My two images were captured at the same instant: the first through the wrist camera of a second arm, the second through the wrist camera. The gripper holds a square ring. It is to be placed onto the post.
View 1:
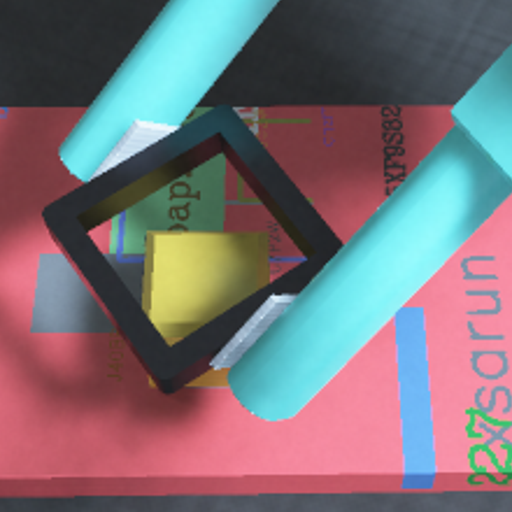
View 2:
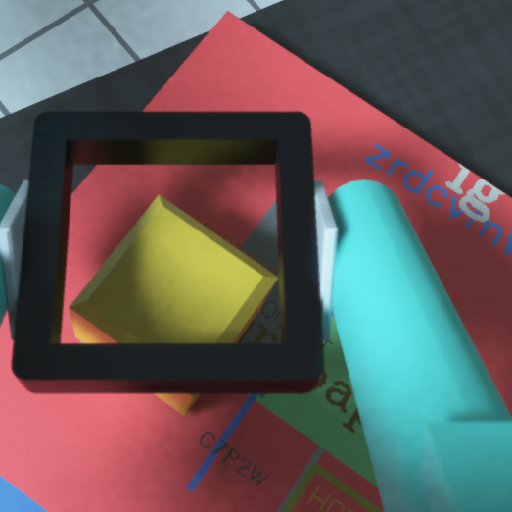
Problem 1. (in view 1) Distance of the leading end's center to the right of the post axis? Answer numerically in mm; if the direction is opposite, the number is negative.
-0.7
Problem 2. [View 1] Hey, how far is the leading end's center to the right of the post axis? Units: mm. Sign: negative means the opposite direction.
-0.7
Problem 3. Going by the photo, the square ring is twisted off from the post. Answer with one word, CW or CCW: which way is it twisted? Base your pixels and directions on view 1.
CCW
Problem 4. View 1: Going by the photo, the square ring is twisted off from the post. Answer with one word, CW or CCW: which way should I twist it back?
CW
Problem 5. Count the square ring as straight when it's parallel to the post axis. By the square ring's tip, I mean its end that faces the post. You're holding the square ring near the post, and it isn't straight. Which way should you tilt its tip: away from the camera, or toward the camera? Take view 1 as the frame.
toward
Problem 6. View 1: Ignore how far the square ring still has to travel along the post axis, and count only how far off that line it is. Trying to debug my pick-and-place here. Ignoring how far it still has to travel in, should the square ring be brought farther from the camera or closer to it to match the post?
Farther
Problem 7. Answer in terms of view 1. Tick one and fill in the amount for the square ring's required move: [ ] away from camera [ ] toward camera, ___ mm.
Away from camera, 1.7 mm
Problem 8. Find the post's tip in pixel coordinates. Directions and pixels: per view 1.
[205, 277]
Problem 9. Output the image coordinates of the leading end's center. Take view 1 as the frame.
[198, 253]
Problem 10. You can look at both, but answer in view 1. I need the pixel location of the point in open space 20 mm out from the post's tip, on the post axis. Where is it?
[198, 215]
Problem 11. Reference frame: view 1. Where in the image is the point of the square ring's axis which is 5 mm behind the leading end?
[196, 240]
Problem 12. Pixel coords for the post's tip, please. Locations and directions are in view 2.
[176, 288]
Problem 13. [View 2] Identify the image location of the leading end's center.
[172, 257]
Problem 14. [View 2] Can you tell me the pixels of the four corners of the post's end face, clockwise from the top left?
[162, 205], [263, 276], [191, 376], [86, 301]
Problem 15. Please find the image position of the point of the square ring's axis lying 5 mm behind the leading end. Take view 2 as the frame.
[171, 243]
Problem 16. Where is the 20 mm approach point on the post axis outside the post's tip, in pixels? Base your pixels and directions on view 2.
[184, 245]
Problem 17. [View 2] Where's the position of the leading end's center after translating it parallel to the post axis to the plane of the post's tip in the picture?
[168, 279]
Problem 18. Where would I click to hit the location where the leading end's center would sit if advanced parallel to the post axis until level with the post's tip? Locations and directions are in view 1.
[202, 285]
